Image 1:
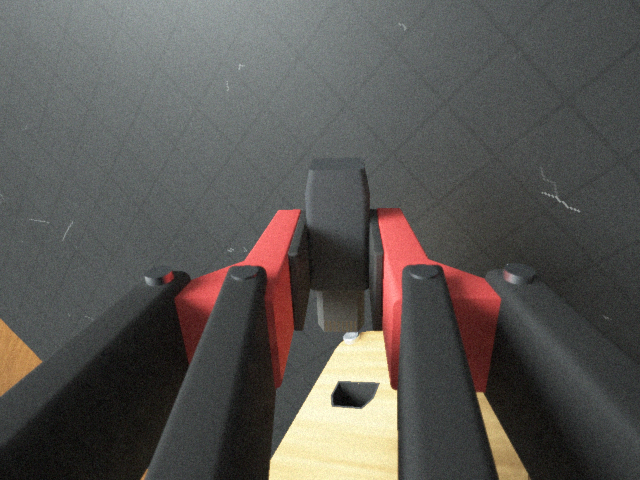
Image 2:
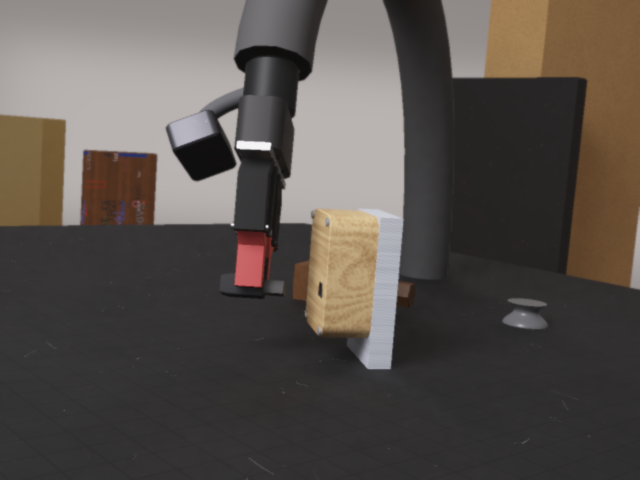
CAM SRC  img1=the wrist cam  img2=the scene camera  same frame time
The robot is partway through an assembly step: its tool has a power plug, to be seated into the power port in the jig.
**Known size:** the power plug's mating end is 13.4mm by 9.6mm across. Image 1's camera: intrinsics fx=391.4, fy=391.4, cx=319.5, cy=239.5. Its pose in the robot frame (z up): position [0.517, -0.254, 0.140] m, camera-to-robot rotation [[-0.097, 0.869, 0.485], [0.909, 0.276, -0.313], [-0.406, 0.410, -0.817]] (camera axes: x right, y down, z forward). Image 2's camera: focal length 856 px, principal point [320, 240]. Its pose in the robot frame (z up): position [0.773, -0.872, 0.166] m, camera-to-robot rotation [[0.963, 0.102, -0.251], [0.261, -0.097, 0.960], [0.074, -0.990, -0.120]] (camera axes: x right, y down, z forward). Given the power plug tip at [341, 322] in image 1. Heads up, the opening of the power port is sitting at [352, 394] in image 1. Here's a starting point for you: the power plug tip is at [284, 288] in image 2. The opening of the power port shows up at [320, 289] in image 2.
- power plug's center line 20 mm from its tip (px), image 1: [339, 261]
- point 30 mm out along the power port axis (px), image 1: [322, 314]
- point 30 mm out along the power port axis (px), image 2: [280, 288]
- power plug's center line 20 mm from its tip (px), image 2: [257, 287]
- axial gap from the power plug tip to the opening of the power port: 26 mm
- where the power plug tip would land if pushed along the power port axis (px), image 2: [319, 289]
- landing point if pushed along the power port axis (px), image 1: [366, 392]

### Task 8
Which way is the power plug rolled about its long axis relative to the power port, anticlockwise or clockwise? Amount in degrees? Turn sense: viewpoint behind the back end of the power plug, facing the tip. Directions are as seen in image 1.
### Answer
20° anticlockwise

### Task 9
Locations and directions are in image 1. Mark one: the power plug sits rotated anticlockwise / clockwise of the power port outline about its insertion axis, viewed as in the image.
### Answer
anticlockwise

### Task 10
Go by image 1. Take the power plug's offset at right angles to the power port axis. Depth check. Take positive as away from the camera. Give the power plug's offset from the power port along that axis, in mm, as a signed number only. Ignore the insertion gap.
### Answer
-2

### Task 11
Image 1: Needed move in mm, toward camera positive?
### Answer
-2 mm

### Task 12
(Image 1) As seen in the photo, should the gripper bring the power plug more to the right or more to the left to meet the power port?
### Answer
It should bring it more to the left.

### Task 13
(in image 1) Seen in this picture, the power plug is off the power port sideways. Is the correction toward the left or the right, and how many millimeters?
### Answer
Toward the left, 4 mm

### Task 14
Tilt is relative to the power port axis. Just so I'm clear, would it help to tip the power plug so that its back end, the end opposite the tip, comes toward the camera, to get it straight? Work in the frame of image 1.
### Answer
No

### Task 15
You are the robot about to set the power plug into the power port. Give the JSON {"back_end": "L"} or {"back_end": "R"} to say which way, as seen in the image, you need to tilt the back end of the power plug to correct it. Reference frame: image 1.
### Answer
{"back_end": "L"}
